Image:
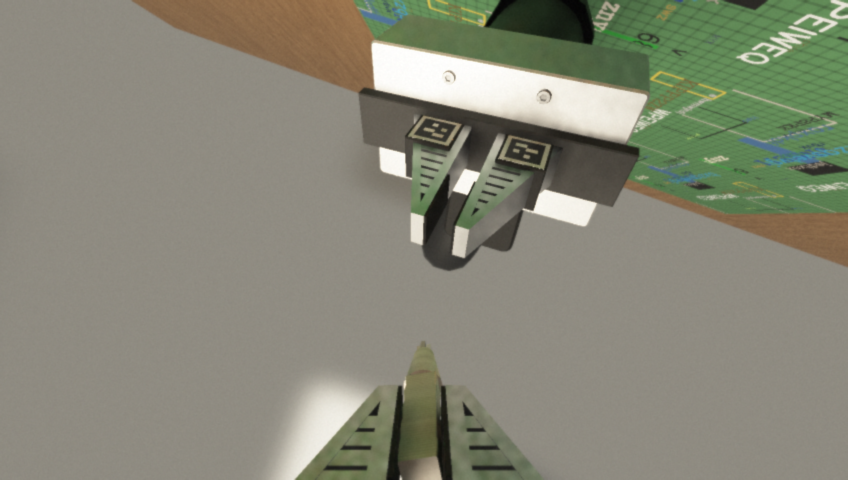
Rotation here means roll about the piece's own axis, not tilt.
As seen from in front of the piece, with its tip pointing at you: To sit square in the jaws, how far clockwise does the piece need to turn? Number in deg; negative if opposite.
-10.1
